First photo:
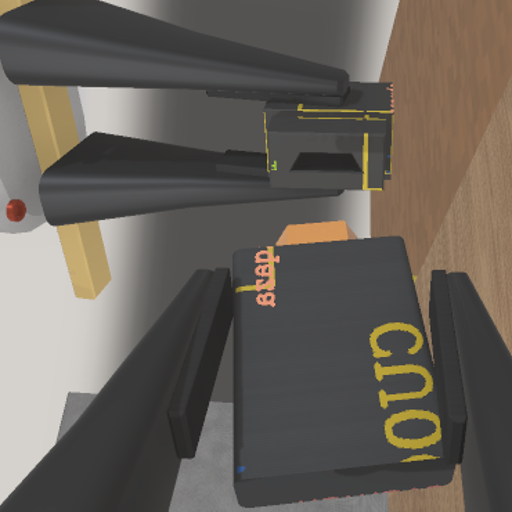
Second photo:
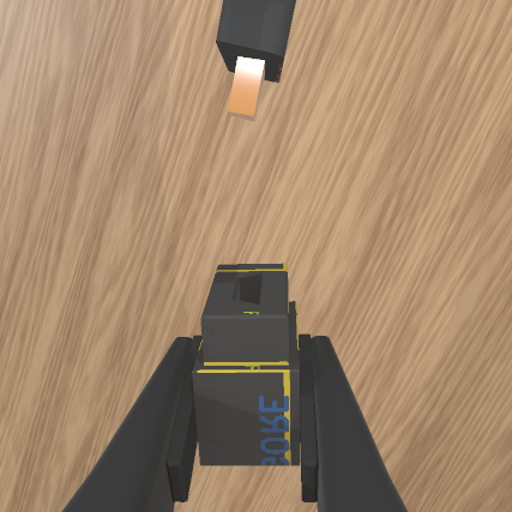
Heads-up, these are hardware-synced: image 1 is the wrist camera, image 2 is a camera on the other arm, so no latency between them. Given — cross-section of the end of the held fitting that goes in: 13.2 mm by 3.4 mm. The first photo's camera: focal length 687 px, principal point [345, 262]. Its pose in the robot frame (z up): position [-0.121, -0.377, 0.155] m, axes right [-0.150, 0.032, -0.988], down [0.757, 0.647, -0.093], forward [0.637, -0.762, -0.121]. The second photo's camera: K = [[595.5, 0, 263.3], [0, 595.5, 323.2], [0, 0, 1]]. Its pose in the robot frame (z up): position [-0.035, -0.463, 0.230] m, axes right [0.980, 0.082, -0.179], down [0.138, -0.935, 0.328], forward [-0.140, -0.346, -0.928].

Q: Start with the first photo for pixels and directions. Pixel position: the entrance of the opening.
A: [326, 162]
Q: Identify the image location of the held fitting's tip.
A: [316, 230]
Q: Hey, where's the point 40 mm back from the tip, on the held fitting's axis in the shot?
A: [343, 459]
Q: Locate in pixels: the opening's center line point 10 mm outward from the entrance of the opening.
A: [322, 187]
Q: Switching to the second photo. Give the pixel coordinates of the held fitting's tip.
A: [242, 116]
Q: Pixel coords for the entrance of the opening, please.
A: [248, 286]
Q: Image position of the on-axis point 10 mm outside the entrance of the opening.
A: [246, 222]
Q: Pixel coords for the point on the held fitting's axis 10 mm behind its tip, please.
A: [257, 37]
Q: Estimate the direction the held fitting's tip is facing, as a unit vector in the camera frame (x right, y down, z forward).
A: [-0.21, 0.94, 0.27]
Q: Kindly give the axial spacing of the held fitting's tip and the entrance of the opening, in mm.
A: 24.6 mm
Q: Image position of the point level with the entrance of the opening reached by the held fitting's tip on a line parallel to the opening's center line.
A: [248, 286]
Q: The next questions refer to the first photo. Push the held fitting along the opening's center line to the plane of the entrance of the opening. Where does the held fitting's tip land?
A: [326, 162]
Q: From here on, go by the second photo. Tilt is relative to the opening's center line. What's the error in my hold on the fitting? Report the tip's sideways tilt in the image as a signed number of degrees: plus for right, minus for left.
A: -14°
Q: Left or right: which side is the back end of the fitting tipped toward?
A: Right
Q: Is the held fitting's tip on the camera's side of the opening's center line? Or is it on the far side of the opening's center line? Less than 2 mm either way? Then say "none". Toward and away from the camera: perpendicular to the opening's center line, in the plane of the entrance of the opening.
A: none
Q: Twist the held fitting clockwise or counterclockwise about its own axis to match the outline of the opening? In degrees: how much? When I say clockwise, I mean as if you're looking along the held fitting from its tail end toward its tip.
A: Clockwise, 1°
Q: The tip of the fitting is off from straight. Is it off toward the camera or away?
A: toward
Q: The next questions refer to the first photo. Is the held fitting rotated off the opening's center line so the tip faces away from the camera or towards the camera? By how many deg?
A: Towards, 12°
